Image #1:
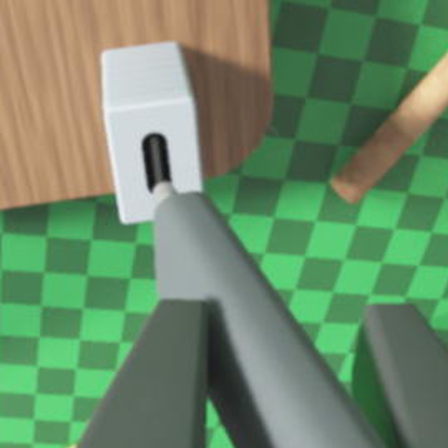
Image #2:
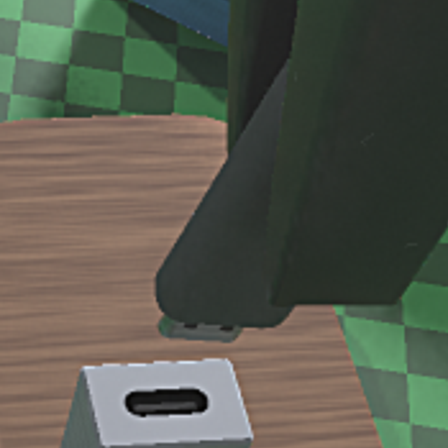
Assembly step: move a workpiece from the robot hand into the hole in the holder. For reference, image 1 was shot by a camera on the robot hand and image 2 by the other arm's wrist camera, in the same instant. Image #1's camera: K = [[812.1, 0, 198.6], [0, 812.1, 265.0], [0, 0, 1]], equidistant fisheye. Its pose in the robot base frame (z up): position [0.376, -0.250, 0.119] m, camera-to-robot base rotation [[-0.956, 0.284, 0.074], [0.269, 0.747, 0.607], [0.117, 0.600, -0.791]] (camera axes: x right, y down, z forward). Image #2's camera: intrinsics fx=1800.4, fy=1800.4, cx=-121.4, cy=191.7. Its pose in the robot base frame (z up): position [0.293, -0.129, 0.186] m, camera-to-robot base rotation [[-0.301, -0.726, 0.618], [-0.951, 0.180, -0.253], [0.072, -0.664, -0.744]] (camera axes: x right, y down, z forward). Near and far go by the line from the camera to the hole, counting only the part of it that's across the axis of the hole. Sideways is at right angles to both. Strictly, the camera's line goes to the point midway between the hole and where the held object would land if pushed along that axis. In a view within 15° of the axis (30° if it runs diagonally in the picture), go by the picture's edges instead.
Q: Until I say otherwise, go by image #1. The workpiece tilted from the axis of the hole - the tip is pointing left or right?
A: Left

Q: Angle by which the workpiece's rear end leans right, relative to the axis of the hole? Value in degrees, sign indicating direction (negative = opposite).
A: 11

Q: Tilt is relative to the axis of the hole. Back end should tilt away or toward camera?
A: away

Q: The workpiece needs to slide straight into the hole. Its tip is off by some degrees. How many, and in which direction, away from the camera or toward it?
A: 3 degrees, away from the camera.

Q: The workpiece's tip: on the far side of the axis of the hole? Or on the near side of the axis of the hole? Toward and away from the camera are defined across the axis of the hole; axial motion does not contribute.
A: Near side

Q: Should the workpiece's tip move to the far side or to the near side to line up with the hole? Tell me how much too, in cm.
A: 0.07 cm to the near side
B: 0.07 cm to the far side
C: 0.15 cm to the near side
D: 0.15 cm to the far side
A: B
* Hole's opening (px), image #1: (157, 164)
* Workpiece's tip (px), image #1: (164, 215)
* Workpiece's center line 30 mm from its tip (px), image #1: (267, 390)
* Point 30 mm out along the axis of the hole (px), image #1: (181, 328)
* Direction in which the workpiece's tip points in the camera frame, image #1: [-0.31, -0.51, 0.80]
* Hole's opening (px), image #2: (166, 402)
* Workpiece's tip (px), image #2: (197, 330)
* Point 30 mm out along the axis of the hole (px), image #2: (229, 213)
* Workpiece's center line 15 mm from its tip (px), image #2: (246, 259)
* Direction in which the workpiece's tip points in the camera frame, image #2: [-0.15, 0.50, 0.85]
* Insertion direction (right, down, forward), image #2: [-0.07, 0.66, 0.74]
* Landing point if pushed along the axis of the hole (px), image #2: (173, 401)
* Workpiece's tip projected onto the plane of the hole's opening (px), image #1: (156, 159)

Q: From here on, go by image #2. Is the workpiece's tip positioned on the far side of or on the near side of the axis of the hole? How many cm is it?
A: Far side, 0.03 cm
